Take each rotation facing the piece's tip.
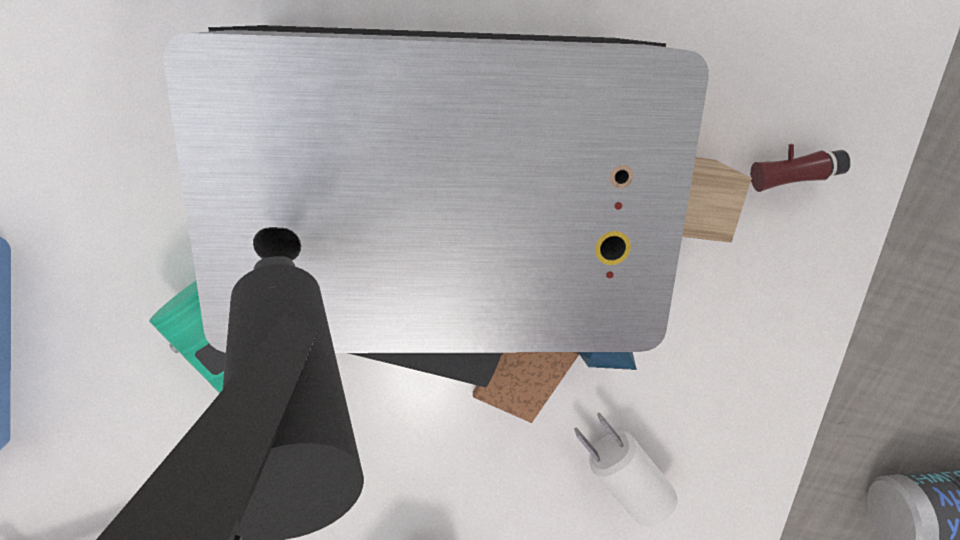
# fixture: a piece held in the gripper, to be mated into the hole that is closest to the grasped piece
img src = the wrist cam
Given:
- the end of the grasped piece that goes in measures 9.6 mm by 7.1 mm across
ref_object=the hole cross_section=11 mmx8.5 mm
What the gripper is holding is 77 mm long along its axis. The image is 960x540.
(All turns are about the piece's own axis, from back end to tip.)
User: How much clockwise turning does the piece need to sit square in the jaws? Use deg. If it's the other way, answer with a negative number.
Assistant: -21

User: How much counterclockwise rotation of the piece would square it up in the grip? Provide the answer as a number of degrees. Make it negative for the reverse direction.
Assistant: 21
